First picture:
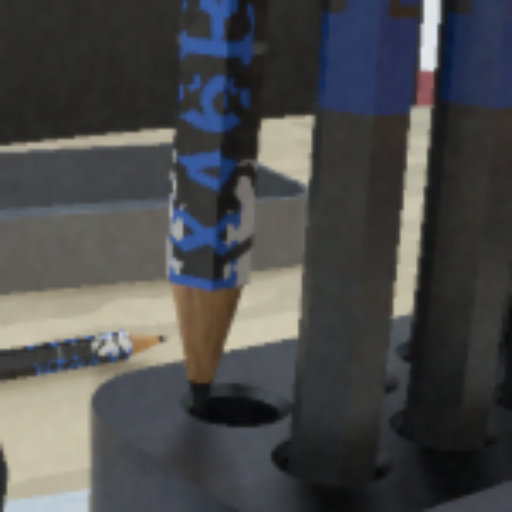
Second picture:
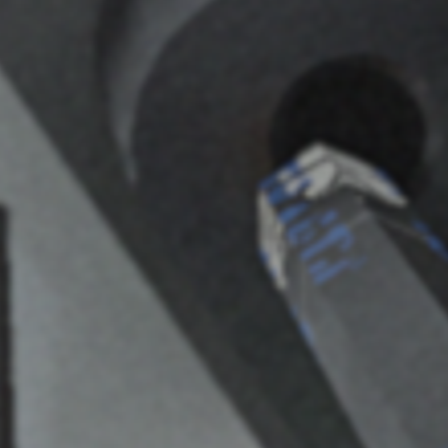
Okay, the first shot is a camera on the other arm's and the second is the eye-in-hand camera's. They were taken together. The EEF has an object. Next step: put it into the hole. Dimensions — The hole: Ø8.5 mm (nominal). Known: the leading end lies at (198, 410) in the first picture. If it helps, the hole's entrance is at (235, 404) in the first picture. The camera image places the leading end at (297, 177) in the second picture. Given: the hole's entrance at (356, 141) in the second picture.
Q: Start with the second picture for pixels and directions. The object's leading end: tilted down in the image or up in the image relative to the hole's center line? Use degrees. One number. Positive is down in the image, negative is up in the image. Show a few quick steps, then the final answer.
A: Leading end at (297, 177)
50 mm back along its center line: (424, 367)
If it were straight, that would be at (412, 346)
The difference has a component of 21.3 px down in the image
At about 22.09 px/mm, that's 21.3 / 22.09 = 1.0 mm
Its rear end leans asin(1.0 / 50) = 1° that way, so its leading end points up in the image
Answer: -1
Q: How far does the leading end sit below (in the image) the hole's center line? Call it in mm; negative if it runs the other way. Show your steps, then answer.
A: Leading end at (297, 177), hole at (356, 141)
Gap along the axis ≈ 0.2 mm
Pushed straight in, it lands at (296, 176)
Its miss has a component of 36.2 px down in the image
Scale that way ≈ 16.91 px/mm
Offset = 36.2 / 16.91 = 2.1 mm
Answer: 2.1
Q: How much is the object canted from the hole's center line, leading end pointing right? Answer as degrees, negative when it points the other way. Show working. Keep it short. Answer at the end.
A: Leading end at (297, 177)
50 mm back along its center line: (424, 367)
If it were straight, that would be at (412, 346)
The difference has a component of 13.0 px right
At about 22.66 px/mm, that's 13.0 / 22.66 = 0.6 mm
Its rear end leans asin(0.6 / 50) = 1° that way, so its leading end points left
Answer: -1
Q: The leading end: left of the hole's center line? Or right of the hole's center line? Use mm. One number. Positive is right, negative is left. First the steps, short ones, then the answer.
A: Leading end at (297, 177), hole at (356, 141)
Gap along the axis ≈ 0.2 mm
Pushed straight in, it lands at (296, 176)
Its miss has a component of 57.8 px left
Scale that way ≈ 17.04 px/mm
Offset = 57.8 / 17.04 = 3.4 mm
Answer: -3.4
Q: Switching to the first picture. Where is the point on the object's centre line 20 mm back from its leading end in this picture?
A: (212, 194)
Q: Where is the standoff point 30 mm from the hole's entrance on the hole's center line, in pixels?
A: (255, 77)
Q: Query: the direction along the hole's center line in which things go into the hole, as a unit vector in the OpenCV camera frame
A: [-0.03, 0.94, 0.35]
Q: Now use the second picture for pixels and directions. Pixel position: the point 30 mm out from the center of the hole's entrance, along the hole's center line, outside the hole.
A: (428, 224)
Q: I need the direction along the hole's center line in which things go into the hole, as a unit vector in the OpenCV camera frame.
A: [0.05, -0.27, 0.96]
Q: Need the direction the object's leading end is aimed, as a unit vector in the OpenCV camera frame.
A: [0.04, -0.29, 0.96]
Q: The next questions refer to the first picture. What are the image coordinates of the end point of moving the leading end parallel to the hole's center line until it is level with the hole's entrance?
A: (198, 411)
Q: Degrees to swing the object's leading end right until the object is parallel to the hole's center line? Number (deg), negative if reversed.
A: 1
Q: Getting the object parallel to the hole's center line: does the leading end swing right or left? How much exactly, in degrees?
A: 1° right
